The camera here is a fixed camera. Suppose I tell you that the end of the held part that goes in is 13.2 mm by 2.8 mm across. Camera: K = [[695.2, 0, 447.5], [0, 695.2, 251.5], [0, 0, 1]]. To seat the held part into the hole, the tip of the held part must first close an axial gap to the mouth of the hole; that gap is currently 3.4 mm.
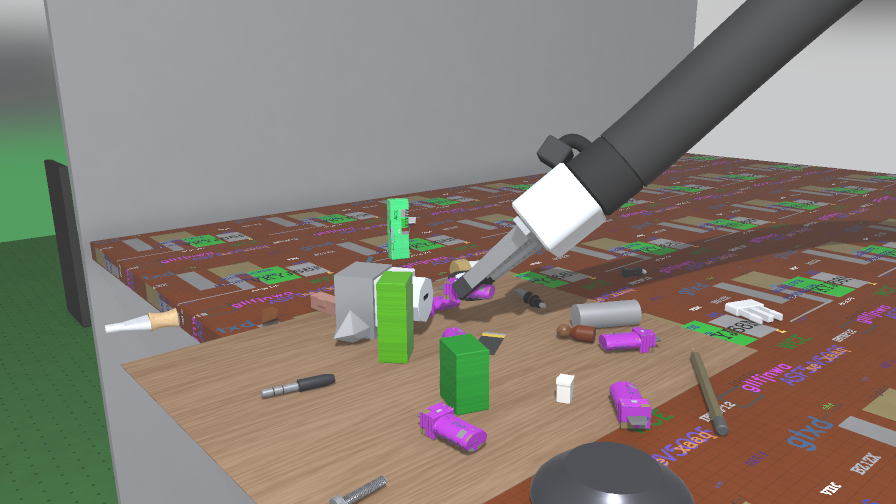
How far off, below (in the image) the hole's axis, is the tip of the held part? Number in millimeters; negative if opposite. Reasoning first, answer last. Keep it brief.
Tip at (440, 287), hole at (425, 296)
Gap along the axis ≈ 3.4 mm
Pushed straight in, it lands at (437, 287)
Its miss has a component of 10.7 px toward the top of the picture
Scale that way ≈ 1.02 px/mm
Offset = 10.7 / 1.02 = 10.5 mm
Answer: -10.5
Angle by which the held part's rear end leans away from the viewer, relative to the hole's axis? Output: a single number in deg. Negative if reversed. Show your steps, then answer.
If it were straight, the held part would be seen about 73° from end-on
It's seen about 69° from end-on
Its rear end leans 73 - 69 = 4° toward the viewer, so its tip points away from the viewer
Answer: -4
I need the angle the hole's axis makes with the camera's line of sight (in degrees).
72°
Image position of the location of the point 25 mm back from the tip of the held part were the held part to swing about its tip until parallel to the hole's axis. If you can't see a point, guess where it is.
(464, 289)
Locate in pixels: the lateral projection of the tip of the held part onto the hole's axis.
(429, 297)
